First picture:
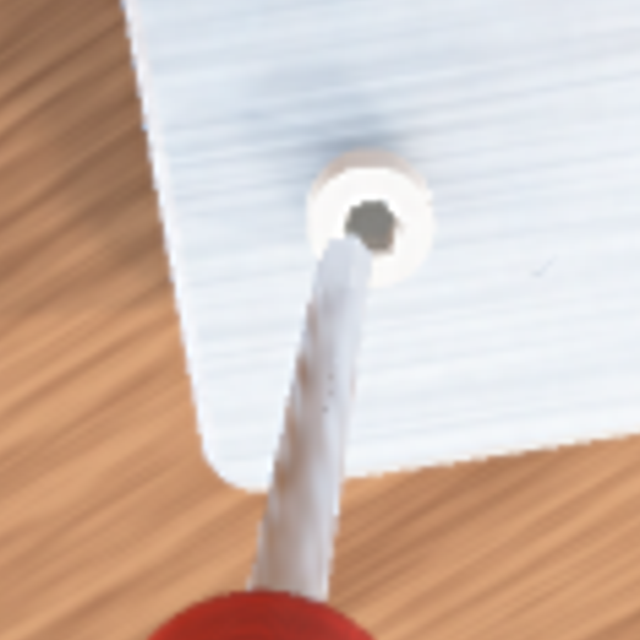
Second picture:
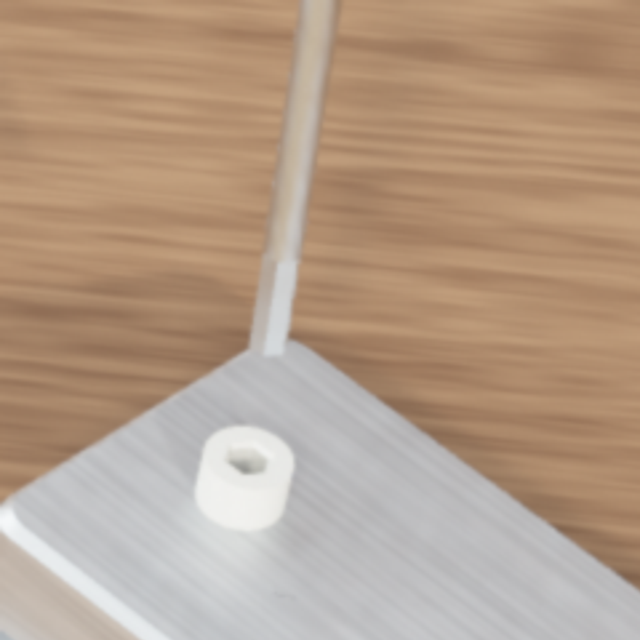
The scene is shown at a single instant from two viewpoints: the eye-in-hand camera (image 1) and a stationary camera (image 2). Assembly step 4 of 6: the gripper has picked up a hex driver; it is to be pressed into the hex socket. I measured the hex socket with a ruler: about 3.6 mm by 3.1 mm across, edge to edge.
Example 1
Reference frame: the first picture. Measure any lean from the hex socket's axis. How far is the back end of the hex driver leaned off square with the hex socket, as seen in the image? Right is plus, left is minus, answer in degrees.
-3°
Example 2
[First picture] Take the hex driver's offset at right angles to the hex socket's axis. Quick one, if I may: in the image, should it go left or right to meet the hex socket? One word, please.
right
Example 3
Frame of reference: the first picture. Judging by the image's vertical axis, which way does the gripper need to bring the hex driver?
Down
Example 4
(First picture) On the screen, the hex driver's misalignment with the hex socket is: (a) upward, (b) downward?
(a) upward
